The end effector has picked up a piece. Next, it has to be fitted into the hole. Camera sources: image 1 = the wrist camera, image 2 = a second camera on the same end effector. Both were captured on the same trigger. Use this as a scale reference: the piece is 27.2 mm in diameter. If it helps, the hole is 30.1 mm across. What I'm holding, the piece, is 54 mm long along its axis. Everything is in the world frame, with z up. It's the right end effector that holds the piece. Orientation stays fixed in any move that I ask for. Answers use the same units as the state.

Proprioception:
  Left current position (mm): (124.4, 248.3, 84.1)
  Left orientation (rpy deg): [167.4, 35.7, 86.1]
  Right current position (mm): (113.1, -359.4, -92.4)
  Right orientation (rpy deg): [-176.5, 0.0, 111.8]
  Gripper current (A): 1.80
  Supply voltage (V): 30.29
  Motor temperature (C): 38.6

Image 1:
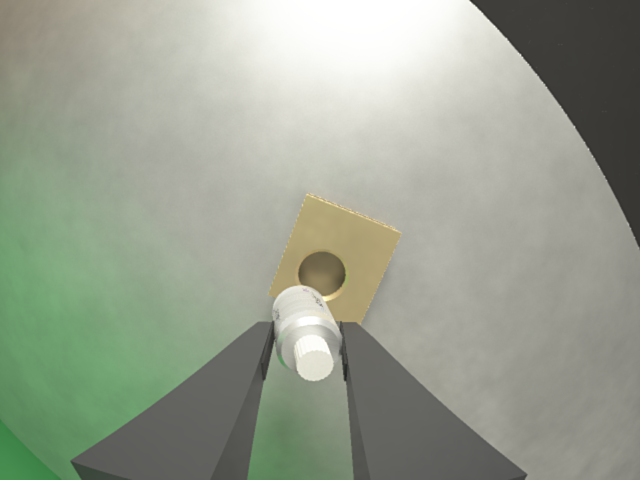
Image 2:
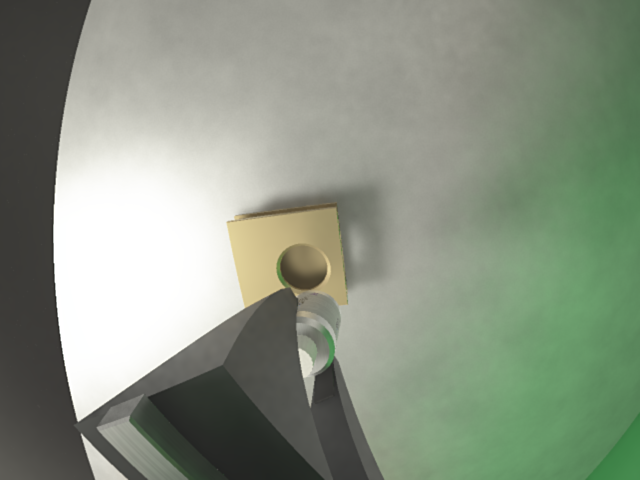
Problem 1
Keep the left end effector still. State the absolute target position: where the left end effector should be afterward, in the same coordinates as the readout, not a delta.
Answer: (124.4, 248.3, 84.1)
